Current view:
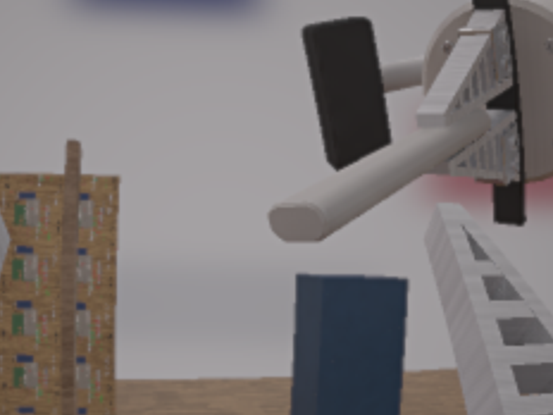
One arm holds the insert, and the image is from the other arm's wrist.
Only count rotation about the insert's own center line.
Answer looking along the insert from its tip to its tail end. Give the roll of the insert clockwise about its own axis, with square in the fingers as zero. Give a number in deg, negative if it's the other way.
-8
